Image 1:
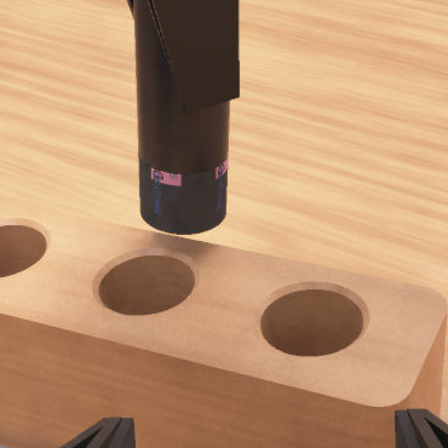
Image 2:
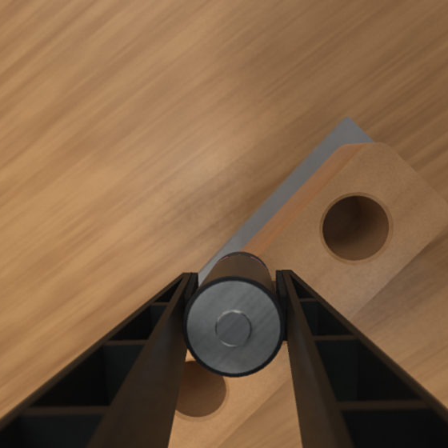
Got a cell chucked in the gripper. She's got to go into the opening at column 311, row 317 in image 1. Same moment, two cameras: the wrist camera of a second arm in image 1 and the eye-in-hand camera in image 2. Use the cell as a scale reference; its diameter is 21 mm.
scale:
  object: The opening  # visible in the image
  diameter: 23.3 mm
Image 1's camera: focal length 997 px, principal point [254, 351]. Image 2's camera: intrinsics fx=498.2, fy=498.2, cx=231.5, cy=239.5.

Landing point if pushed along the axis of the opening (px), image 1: [187, 239]
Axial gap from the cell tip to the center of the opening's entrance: 8 mm
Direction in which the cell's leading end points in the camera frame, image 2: [0.04, -0.05, 1.00]
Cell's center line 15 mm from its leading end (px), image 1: [183, 157]
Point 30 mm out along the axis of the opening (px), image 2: [377, 245]
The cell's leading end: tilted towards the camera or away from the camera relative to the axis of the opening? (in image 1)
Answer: Towards
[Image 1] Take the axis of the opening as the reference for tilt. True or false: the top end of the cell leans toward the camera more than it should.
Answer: False
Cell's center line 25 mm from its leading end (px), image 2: [238, 293]
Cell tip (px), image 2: [240, 281]
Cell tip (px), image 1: [183, 212]
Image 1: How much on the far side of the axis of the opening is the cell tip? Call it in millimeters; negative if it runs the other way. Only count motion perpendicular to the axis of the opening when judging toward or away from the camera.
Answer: 35
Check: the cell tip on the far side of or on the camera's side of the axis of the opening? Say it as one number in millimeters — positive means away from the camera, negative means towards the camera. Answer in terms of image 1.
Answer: 35
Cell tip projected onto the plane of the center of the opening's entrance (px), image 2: [240, 275]
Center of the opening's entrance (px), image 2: [356, 229]
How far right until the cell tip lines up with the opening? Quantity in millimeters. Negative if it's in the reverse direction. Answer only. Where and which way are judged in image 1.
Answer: 27
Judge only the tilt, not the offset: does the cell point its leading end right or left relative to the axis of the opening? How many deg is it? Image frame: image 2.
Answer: 0°
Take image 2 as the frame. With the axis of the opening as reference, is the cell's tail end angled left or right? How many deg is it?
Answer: 0°
